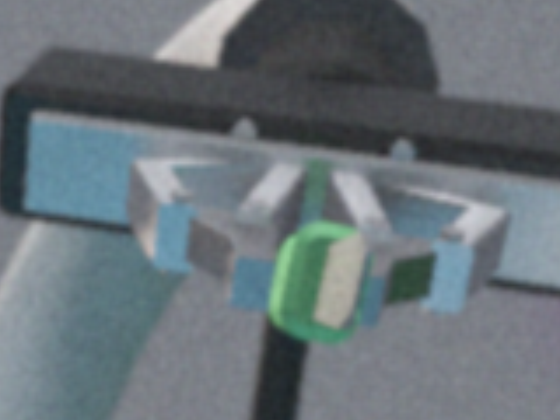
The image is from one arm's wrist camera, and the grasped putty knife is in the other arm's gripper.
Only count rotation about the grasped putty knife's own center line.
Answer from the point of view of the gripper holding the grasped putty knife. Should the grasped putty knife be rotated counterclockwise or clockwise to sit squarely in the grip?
Clockwise
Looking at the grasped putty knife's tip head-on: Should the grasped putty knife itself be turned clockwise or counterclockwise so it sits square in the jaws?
Counterclockwise
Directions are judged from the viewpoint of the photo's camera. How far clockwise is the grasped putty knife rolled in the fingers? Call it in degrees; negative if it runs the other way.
4
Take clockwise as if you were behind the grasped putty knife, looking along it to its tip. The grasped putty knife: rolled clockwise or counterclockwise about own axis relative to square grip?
Counterclockwise
